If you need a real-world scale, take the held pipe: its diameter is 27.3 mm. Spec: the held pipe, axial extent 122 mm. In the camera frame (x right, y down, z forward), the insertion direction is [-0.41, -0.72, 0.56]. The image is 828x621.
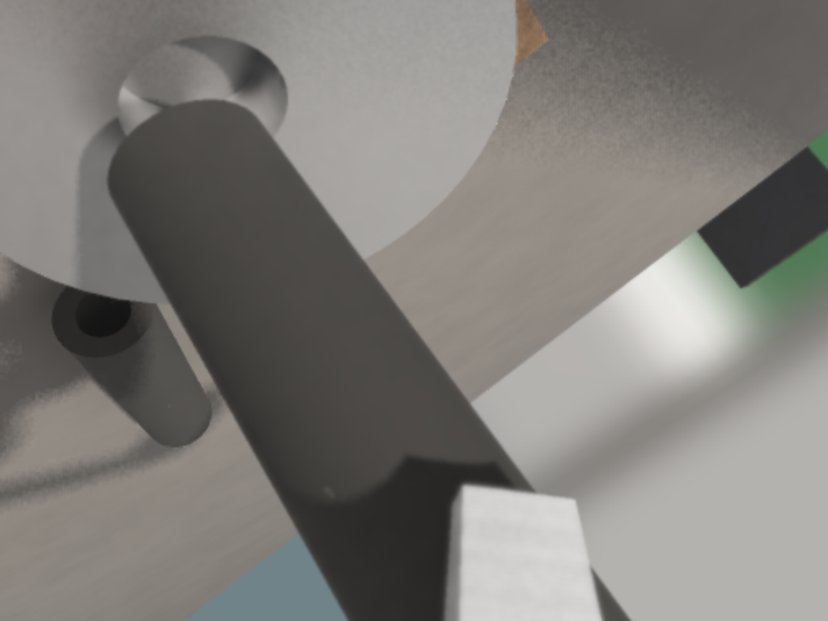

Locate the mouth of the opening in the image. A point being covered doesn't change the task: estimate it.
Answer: (207, 107)
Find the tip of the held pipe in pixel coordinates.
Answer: (192, 165)
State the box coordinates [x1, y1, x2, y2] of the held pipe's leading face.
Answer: [107, 99, 267, 225]
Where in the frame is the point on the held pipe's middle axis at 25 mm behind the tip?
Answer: (260, 270)
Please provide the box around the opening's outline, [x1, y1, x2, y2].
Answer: [118, 36, 287, 169]
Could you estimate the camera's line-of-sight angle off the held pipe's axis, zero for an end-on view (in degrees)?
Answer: 47
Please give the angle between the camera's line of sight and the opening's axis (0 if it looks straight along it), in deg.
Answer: 38
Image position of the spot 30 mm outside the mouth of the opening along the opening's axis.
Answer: (248, 229)
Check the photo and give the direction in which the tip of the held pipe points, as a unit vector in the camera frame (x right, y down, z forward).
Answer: [-0.58, -0.69, 0.43]
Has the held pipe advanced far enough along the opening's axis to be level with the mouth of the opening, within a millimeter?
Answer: no
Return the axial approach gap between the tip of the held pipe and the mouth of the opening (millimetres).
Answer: 9
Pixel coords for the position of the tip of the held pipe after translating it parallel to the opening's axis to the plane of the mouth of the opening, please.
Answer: (181, 130)
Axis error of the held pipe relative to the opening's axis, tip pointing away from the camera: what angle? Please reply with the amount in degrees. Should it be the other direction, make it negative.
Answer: -4
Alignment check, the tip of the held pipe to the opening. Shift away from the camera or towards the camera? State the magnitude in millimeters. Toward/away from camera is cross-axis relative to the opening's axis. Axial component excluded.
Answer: 4 mm towards
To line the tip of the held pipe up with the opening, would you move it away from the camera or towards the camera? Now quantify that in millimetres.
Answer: 4 mm towards
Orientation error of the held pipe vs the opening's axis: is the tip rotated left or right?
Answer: left
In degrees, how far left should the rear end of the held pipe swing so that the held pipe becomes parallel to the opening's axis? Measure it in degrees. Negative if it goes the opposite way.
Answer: 12
